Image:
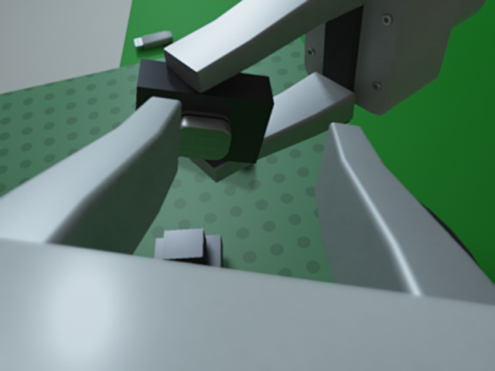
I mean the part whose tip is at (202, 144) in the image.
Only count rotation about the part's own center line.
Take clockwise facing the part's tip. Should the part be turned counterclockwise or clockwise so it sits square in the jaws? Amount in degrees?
Counterclockwise, 16°
